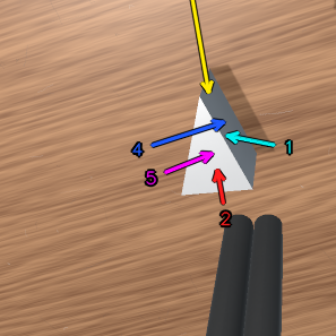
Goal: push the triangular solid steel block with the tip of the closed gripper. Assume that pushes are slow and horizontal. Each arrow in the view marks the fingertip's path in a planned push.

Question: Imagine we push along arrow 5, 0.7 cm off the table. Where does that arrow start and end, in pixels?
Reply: From (166, 172) to (211, 154)

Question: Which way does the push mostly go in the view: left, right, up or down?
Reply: right

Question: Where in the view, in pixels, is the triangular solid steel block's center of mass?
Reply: (215, 144)

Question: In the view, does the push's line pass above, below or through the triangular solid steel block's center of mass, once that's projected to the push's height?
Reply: Below it

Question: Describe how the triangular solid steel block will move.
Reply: It slides, and turns counterclockwise by about 30° (seen from above).
